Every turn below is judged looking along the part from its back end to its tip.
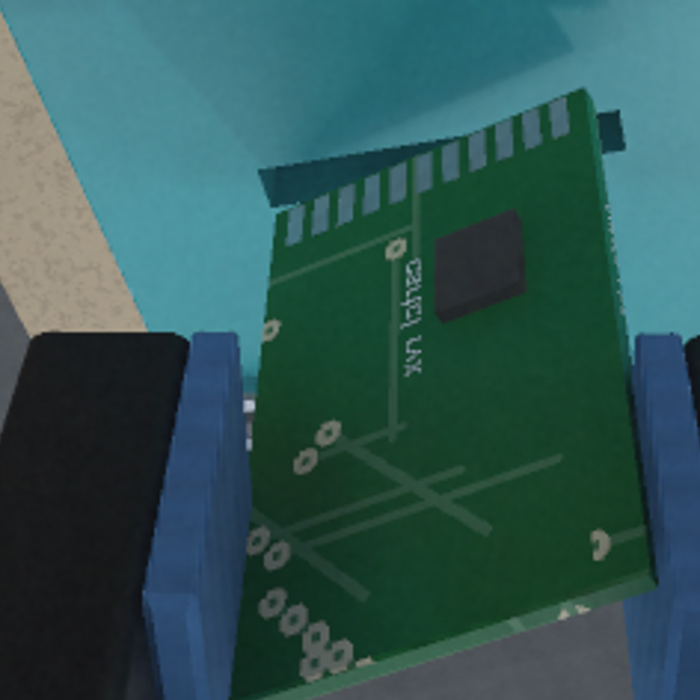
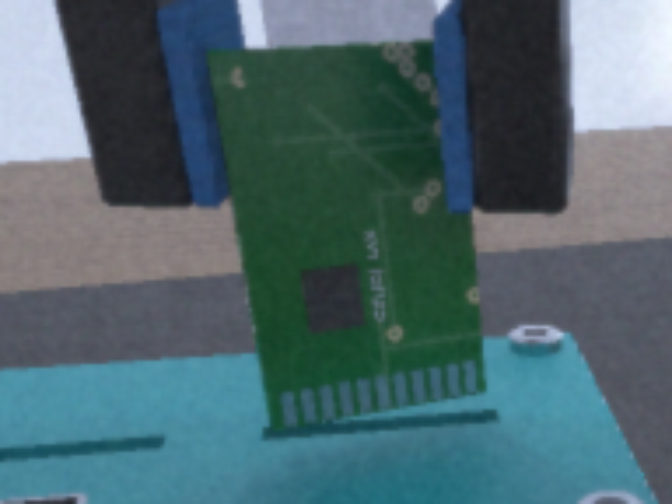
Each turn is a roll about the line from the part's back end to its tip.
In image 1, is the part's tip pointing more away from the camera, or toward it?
Away
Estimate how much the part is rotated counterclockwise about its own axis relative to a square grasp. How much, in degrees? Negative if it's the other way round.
+28
